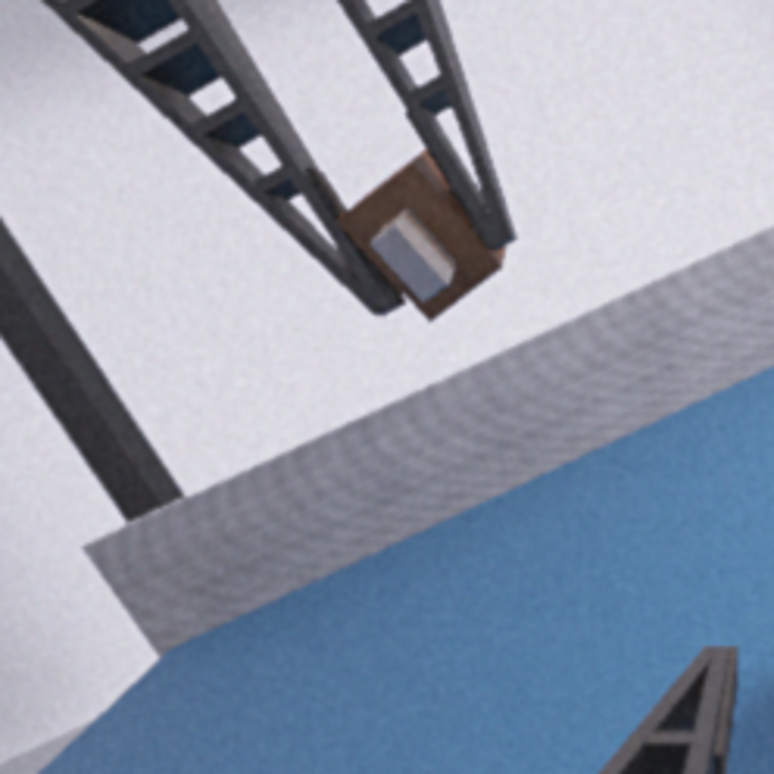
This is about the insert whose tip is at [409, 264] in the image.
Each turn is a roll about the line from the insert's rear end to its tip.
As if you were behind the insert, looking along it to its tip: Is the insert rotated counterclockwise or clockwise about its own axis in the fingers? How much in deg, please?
Clockwise, 7°
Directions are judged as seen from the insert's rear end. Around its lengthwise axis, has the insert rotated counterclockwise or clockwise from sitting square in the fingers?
Clockwise
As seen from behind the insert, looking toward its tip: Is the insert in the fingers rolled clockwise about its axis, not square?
Yes
